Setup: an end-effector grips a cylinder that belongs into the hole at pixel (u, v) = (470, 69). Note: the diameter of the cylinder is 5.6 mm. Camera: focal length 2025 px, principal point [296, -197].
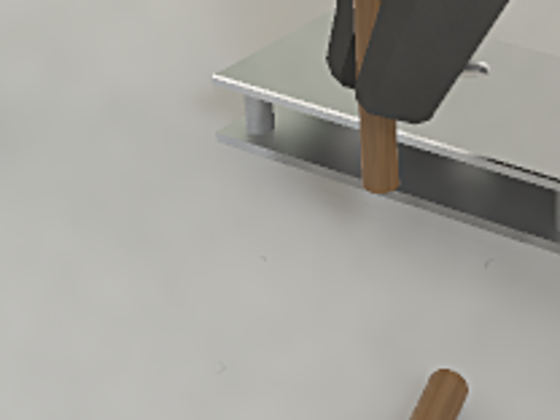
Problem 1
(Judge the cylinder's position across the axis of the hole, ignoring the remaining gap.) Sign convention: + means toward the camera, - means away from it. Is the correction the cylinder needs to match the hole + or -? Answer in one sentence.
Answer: The correction is -.

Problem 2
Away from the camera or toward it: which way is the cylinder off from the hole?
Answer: toward

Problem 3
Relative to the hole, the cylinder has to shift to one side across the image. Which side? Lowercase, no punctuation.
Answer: right
